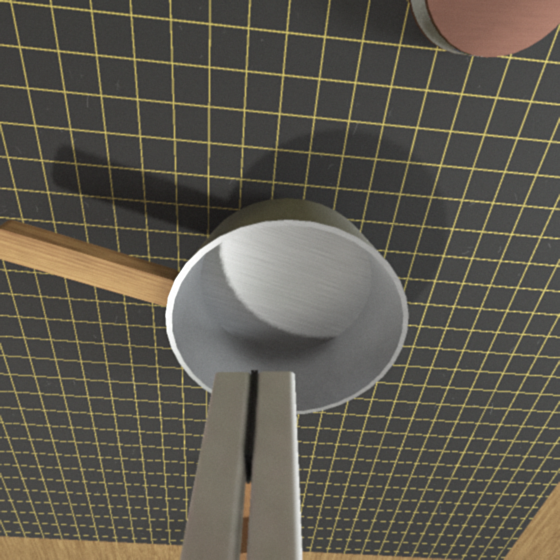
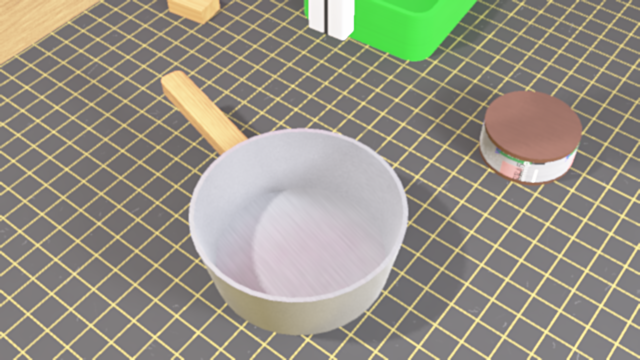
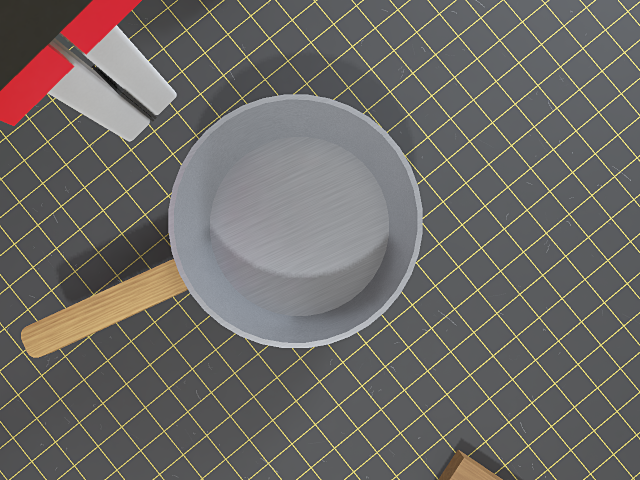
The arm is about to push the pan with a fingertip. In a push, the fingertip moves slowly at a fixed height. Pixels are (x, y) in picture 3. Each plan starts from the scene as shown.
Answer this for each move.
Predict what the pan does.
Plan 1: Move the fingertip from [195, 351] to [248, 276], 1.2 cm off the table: It slides along with almost no turn.
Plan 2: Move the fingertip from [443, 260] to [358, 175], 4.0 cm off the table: It slides, and turns counterclockwise by about 30° (seen from above).
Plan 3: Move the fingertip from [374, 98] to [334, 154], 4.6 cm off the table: It slides along with almost no turn.
